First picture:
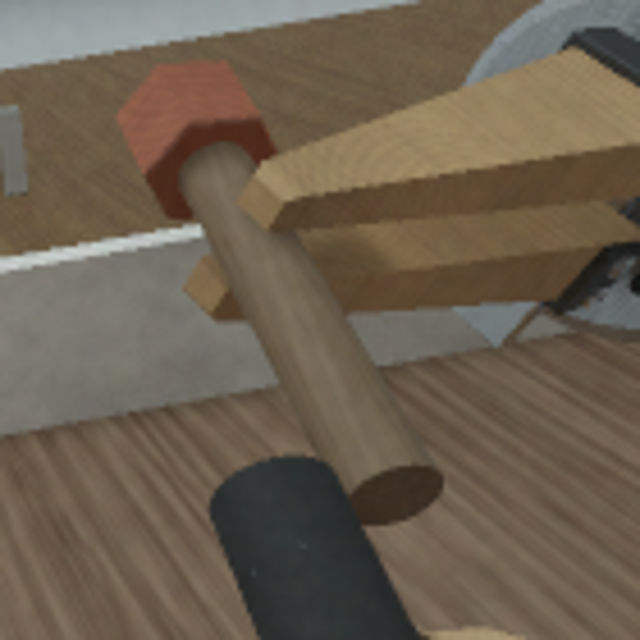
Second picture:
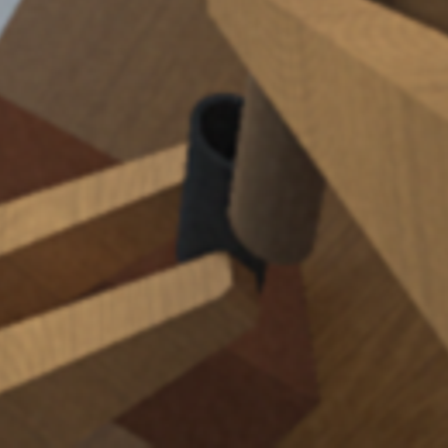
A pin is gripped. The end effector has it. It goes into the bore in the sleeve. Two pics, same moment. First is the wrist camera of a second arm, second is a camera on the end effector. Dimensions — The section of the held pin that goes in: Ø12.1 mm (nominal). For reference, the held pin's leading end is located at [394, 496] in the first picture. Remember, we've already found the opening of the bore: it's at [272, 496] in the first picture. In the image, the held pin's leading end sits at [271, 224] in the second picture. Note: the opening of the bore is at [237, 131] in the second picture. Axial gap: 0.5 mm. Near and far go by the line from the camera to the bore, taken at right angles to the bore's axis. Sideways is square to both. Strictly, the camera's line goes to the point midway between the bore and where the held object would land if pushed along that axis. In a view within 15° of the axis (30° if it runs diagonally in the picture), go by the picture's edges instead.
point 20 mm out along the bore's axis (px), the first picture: [217, 374]
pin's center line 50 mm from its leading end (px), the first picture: [248, 233]
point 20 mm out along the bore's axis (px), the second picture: [250, 44]
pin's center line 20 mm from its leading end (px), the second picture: [286, 132]
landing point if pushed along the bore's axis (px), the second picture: [271, 227]
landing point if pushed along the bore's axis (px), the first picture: [396, 499]
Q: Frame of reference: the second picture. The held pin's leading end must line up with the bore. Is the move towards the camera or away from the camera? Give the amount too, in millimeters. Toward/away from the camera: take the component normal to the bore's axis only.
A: away, 14.8 mm
